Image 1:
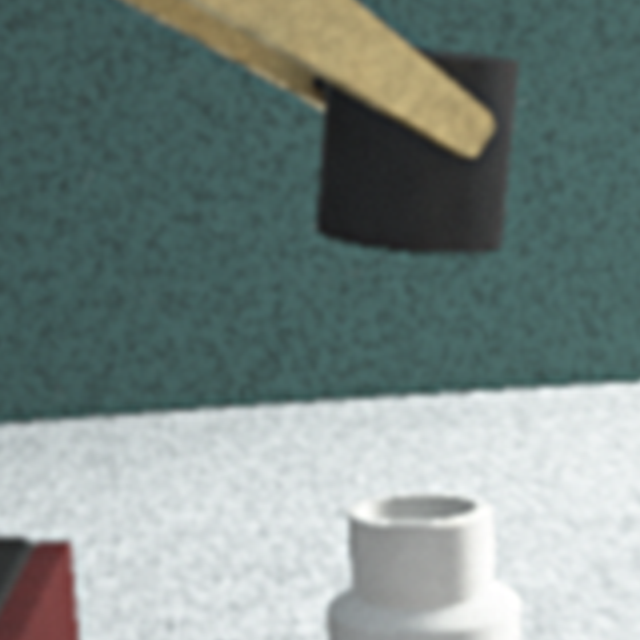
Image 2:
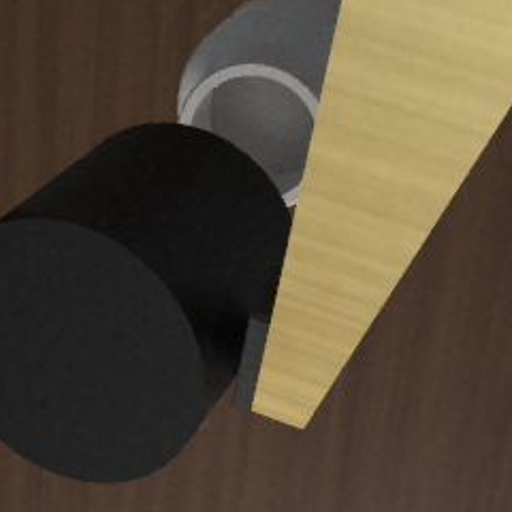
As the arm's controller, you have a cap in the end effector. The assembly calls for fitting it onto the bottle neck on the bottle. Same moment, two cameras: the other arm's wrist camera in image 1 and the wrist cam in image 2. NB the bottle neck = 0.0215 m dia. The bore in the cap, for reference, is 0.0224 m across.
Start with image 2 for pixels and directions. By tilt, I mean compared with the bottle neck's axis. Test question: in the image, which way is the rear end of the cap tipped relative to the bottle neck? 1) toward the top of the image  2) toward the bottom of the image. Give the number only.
2
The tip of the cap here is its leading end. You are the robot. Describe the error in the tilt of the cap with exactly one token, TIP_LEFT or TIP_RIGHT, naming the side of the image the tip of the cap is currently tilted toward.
TIP_RIGHT
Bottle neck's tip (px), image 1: (418, 507)
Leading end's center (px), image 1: (408, 237)
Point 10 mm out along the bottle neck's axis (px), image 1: (416, 441)
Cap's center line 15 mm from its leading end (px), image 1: (417, 134)
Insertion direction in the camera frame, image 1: [0.04, 0.97, 0.23]
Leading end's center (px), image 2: (178, 241)
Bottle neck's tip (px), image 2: (252, 139)
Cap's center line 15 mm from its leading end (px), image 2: (120, 300)
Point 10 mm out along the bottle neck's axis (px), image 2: (236, 160)
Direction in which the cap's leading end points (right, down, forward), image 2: [0.43, -0.42, 0.80]
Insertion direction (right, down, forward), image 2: [0.30, -0.38, 0.87]
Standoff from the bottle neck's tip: 40.2 mm
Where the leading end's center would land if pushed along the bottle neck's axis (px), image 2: (254, 139)
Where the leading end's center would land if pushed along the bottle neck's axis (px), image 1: (418, 507)
